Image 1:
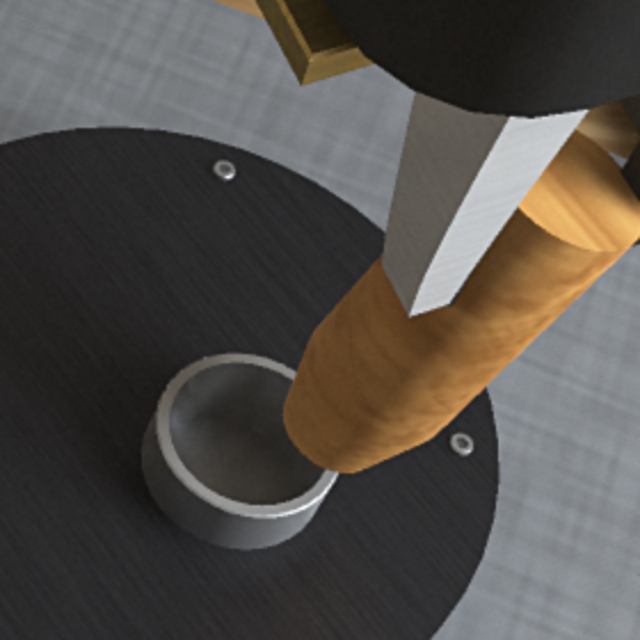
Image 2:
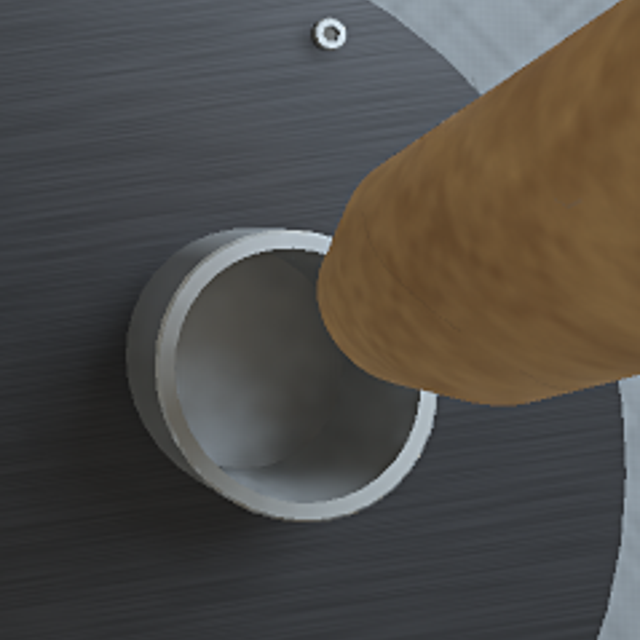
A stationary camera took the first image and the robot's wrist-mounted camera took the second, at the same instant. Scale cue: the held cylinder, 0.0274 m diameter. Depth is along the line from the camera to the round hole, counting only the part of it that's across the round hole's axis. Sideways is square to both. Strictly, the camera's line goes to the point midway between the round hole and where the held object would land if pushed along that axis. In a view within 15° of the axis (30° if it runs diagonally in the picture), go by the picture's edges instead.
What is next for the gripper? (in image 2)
Swing the held cylinder's tail end 16° down in the image, pivoting on its tip. Move the held cylinder 10.5 mm down in the image and 6.5 mm towards the camera. Then push it straight in.
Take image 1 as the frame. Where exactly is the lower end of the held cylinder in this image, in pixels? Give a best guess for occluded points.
(328, 429)
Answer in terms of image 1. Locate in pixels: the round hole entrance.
(249, 432)
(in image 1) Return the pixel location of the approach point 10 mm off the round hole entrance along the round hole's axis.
(263, 405)
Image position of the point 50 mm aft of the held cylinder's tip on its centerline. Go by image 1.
(487, 264)
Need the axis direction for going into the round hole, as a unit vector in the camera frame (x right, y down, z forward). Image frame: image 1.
[-0.07, 0.54, 0.84]
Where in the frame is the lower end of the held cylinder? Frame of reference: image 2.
(396, 304)
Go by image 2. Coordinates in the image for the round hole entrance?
(297, 373)
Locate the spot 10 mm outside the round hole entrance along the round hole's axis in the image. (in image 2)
(333, 384)
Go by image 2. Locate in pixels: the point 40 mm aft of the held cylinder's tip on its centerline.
(609, 208)
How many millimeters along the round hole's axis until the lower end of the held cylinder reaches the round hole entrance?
9.2 mm
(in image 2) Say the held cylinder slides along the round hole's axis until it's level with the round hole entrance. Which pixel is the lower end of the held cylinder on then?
(360, 299)
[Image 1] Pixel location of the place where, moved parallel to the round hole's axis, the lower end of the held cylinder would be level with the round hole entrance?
(314, 454)
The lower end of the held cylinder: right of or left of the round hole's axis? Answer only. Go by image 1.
Right
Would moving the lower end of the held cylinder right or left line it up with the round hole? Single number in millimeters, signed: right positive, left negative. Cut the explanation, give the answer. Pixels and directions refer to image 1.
-12.1
